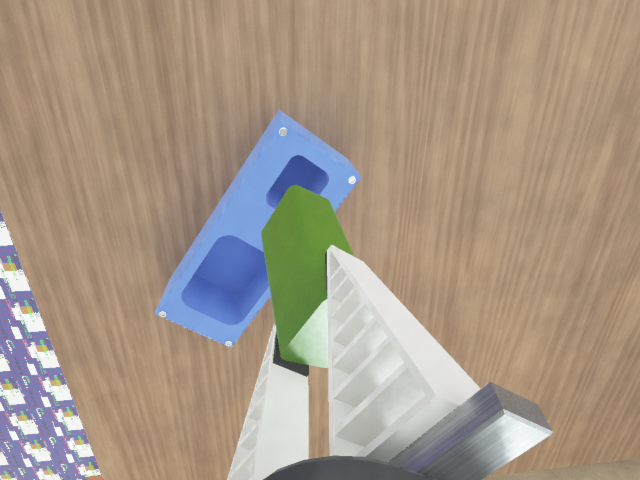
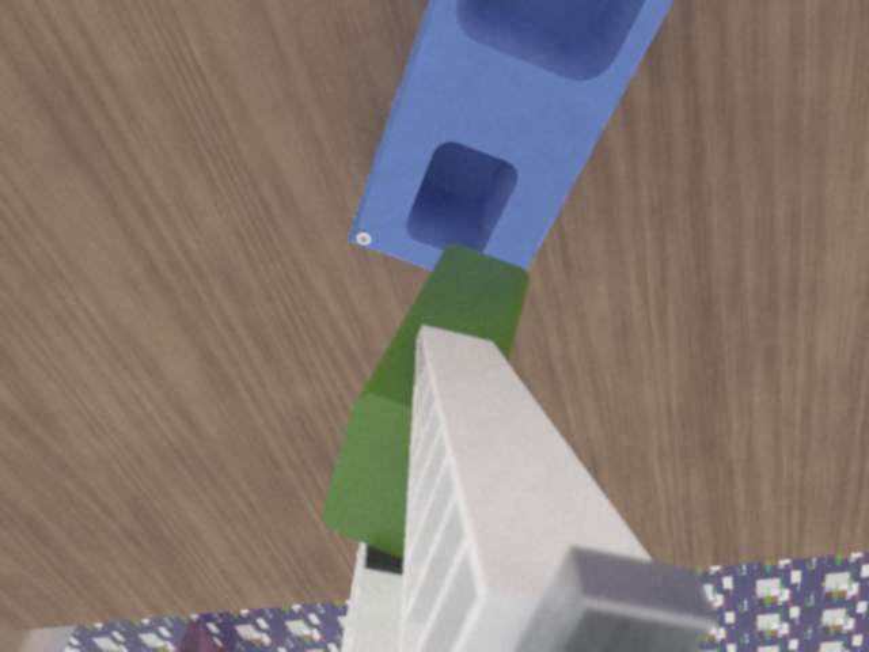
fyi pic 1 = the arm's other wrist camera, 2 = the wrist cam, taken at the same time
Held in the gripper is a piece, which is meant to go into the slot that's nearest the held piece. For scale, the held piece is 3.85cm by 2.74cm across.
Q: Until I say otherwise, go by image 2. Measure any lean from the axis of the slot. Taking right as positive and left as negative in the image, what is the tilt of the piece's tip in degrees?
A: 9°
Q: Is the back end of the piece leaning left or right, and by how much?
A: Left, 9°
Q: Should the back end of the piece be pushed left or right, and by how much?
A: Right, 9°
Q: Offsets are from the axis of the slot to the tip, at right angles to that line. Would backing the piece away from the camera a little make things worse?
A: Yes
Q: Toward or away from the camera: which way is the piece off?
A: Away from the camera
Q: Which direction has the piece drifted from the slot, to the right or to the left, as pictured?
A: It has drifted to the right.
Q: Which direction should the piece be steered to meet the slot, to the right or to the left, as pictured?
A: It should be steered to the left.
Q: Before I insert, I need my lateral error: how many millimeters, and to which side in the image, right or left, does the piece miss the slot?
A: 6.0 mm, right
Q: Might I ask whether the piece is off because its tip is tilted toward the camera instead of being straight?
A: No
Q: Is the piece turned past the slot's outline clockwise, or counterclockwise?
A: counterclockwise
